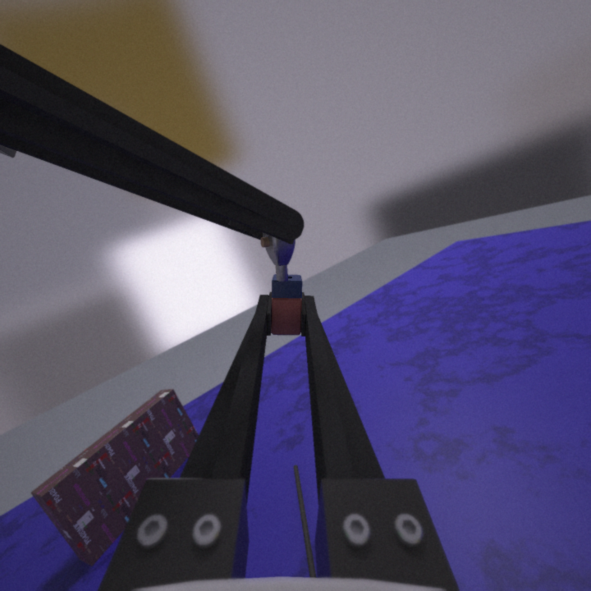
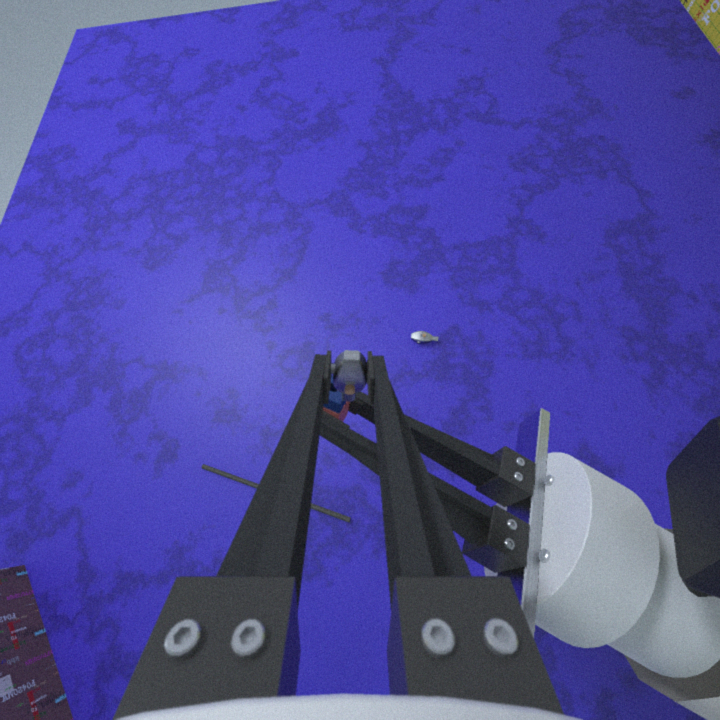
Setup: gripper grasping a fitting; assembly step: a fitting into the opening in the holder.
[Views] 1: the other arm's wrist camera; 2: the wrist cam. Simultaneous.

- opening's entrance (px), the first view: (287, 277)
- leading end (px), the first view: (282, 280)
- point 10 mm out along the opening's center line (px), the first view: (287, 253)
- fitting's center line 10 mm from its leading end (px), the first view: (280, 255)
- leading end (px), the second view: (348, 397)
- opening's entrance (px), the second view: (331, 387)
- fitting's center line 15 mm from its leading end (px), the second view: (349, 377)
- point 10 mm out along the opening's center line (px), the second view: (333, 372)
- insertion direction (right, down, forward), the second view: [-0.12, 0.67, 0.74]
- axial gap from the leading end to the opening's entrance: 0.3 mm
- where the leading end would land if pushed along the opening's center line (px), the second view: (348, 398)
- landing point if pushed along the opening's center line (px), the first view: (282, 281)

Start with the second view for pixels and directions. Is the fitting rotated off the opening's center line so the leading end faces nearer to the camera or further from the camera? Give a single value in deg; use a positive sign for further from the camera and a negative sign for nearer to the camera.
+5

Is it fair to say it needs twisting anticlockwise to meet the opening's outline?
No

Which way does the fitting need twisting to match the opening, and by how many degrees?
Clockwise, 25°

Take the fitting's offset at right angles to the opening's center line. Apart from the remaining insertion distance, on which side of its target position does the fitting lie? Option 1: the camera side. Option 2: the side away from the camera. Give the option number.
1

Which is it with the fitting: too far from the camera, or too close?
Too close to the camera, 4.7 mm.

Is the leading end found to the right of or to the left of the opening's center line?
right

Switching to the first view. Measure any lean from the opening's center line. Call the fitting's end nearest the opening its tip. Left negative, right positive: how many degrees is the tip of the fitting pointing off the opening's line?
6°

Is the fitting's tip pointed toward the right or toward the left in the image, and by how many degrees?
Toward the right, 6°
